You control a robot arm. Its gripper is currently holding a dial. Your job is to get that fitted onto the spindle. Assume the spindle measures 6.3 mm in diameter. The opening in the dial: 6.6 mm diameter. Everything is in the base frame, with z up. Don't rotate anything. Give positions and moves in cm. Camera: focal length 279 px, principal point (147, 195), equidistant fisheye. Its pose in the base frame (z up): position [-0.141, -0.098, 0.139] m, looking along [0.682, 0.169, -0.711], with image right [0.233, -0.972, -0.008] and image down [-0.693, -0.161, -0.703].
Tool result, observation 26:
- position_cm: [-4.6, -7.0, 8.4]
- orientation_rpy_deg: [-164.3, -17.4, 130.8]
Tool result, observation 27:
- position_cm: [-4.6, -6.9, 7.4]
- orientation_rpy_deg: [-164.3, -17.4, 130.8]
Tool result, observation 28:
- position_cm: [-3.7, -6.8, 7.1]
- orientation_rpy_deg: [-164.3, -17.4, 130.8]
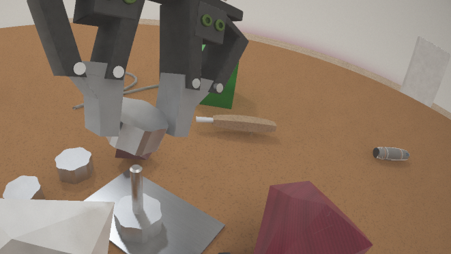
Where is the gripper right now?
[-3.7, -6.8, 7.1]

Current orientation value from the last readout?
[-164.3, -17.4, 130.8]

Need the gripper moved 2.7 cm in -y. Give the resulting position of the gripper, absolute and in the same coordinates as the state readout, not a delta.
[-3.7, -9.5, 7.1]

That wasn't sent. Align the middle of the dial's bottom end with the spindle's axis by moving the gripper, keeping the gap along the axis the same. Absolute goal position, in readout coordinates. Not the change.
[-4.1, -7.1, 7.1]
